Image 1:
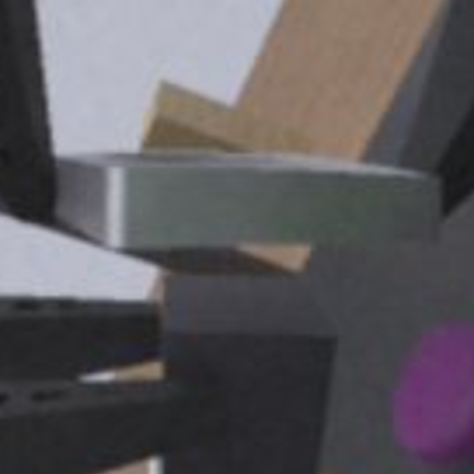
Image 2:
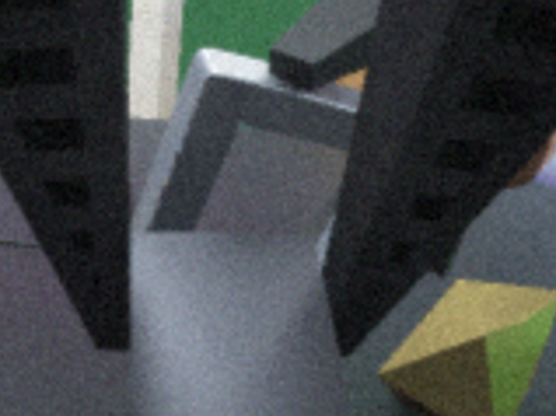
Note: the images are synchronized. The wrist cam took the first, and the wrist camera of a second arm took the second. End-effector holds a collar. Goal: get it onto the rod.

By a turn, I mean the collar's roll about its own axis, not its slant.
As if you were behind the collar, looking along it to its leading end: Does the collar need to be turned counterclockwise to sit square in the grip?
No
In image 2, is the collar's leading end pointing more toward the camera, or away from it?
Toward
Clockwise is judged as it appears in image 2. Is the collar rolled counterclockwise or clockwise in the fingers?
Clockwise
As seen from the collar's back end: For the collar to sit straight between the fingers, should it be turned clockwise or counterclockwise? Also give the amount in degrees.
16.5° clockwise
